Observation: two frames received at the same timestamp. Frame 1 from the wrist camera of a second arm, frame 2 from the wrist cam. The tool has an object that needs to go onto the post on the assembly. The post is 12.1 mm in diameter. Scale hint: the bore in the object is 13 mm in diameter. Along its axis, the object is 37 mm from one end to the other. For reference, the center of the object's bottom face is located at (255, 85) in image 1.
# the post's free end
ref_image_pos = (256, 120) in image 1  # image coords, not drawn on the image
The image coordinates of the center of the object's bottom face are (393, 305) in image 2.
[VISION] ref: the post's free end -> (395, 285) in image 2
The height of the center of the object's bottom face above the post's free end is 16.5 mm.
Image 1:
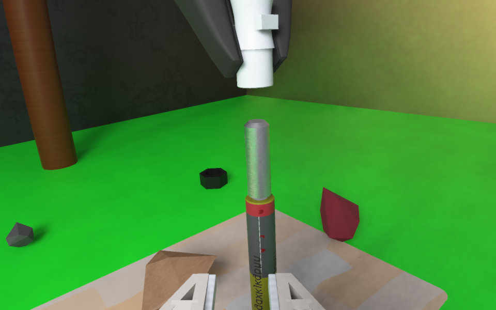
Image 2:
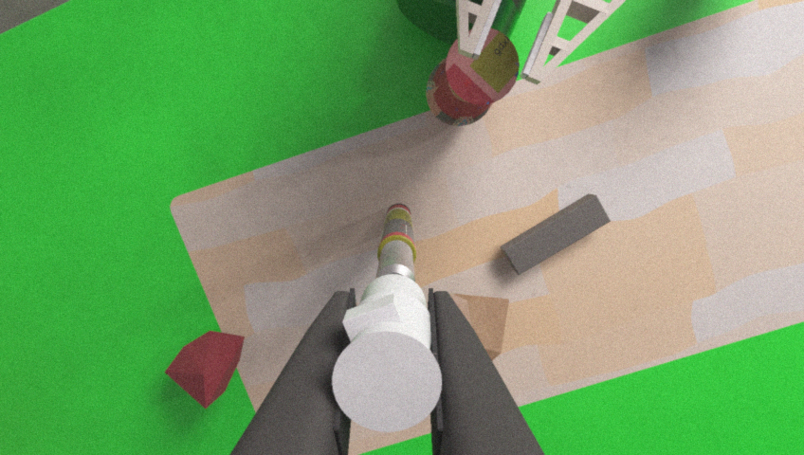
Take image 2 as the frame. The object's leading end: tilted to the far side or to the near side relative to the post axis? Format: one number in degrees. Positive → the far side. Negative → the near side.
-1
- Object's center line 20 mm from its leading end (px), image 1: (253, 40)
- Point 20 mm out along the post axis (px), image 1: (254, 78)
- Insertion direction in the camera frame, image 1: [0.05, 0.94, 0.33]
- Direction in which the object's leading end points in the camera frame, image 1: [0.05, 0.95, 0.31]
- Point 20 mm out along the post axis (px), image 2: (393, 310)
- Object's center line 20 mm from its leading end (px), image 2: (390, 339)
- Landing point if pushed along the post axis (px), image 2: (394, 285)
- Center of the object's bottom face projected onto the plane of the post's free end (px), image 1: (256, 120)
